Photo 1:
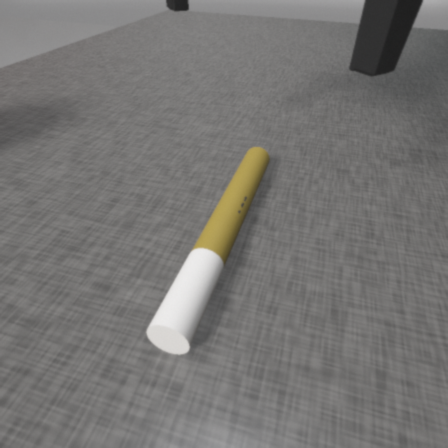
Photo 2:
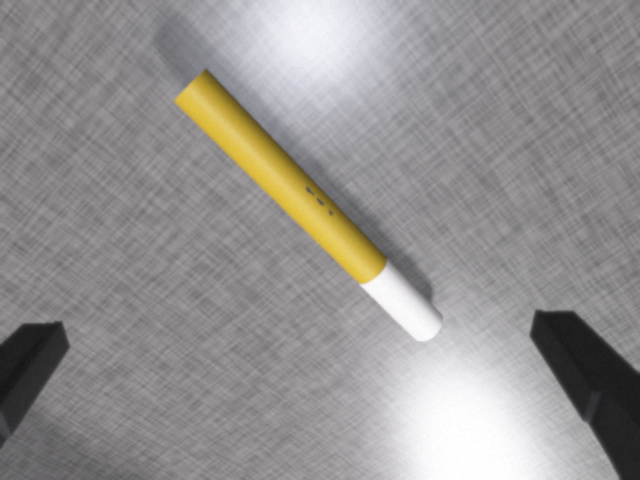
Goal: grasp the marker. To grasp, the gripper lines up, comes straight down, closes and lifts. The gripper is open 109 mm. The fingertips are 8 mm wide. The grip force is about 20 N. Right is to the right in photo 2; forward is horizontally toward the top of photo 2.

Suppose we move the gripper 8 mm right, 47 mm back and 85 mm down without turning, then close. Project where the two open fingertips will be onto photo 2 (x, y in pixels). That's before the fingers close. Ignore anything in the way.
[198, 296] and [449, 290]

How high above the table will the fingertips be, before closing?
6 mm

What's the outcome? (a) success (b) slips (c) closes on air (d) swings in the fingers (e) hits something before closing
a
